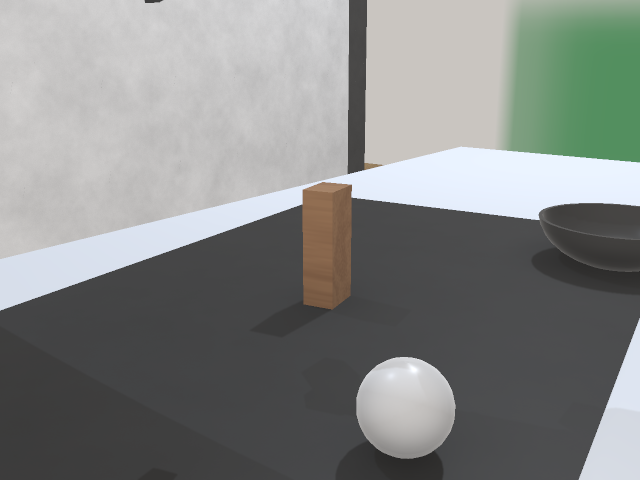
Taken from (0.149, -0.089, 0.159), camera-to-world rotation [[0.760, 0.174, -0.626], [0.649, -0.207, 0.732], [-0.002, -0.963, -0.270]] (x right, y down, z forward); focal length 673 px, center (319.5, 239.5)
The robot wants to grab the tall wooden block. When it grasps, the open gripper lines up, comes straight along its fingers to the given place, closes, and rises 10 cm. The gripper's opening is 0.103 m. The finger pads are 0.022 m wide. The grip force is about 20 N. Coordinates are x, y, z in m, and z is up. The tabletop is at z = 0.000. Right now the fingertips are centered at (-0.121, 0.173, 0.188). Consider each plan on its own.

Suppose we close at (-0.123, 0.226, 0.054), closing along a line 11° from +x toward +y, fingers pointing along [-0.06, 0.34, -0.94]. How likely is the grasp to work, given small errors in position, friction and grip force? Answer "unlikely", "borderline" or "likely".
likely

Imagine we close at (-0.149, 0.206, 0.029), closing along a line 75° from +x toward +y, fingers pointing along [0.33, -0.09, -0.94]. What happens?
A finger catches its edge, and pushes it aside.

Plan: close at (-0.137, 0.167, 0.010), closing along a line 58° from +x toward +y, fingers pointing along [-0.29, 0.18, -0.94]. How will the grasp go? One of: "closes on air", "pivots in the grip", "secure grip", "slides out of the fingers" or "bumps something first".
bumps something first

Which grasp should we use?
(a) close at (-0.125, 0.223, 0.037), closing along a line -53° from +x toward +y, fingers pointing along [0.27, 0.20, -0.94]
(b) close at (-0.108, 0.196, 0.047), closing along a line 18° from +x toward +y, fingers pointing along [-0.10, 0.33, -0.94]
(a)

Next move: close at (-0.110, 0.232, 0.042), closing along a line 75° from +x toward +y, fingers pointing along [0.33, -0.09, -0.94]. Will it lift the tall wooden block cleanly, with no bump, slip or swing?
Yes.

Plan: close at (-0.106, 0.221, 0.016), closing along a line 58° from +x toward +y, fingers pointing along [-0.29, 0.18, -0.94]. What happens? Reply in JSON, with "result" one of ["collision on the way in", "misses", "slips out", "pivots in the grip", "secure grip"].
{"result": "slips out"}

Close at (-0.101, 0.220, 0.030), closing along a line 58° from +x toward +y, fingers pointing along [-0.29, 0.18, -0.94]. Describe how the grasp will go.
It slips out as the fingers close.

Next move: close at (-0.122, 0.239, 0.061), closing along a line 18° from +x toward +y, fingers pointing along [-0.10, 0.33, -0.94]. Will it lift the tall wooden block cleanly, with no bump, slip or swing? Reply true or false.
true

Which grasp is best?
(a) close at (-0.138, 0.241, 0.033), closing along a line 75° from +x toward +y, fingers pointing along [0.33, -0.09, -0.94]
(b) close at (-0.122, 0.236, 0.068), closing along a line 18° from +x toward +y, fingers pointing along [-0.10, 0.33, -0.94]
(b)
